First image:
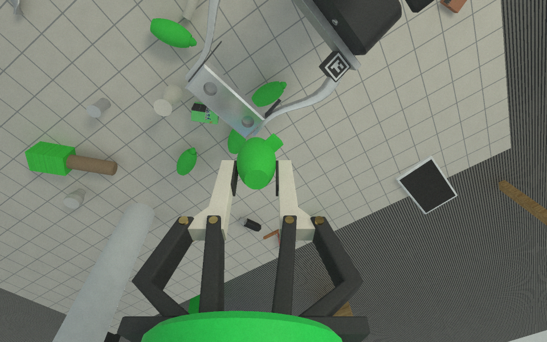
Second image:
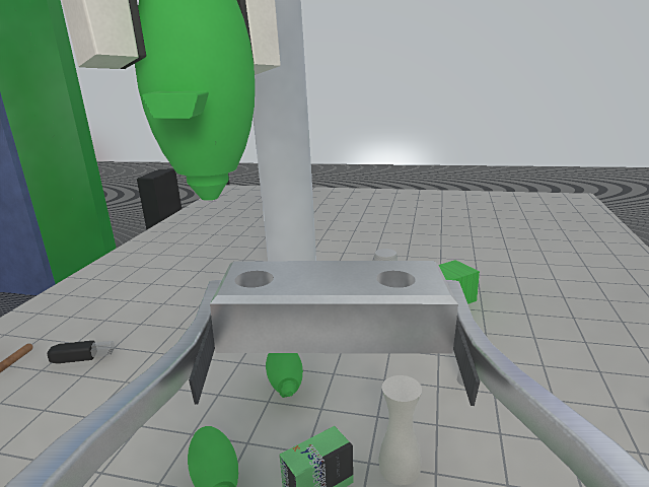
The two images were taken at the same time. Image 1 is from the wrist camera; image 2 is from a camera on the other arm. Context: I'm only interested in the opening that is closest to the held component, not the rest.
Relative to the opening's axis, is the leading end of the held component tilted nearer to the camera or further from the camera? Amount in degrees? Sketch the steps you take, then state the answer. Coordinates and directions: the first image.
Leading end at (256, 141)
50 mm back along its center line: (256, 179)
If it were straight, that would be at (256, 179)
The difference has a component of 0.0 px further from the camera
At about 1.39 px/mm, that's 0.0 / 1.39 = 0.0 mm
Its rear end leans asin(0.0 / 50) = 0° that way
So: 0°
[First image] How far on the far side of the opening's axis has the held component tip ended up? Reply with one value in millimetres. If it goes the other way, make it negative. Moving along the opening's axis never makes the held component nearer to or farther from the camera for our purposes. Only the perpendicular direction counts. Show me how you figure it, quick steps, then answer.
The first image: leading end at (256, 141), opening at (247, 121)
The second image: leading end at (209, 198), opening at (254, 278)
Let g be the gap along the axis, d the offset away from the first image's camera, and s the offset to the right in the first image
s ≈ 7.1 mm
In the first image it looks 14.3 mm out along the axis: 0.38 g + 0.93 d - 0.04 s = 14.3
In the second image it looks 21.0 mm out along the axis: 0.9 g + 0.37 d - 0.22 s = 21.0
Solving: g = 22.4 mm, d = 6.5 mm
So: 6.5
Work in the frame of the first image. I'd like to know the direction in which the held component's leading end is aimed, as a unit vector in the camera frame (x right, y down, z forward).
[-0.06, -0.54, 0.84]
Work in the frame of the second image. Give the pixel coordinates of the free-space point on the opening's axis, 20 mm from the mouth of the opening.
(249, 206)
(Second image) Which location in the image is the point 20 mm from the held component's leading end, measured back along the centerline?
(201, 115)
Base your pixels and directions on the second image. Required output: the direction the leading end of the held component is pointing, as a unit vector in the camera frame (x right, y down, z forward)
[0.01, 0.93, 0.37]
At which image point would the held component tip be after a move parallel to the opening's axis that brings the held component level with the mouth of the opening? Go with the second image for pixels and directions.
(218, 277)
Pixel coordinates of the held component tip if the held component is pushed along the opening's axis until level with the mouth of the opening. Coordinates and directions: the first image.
(256, 129)
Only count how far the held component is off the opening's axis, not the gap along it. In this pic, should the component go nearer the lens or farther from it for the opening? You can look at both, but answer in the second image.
Nearer
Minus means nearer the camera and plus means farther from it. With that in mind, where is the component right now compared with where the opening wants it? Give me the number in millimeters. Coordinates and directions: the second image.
+2.7 mm
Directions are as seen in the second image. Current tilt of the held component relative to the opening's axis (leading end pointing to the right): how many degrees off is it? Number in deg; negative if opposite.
0
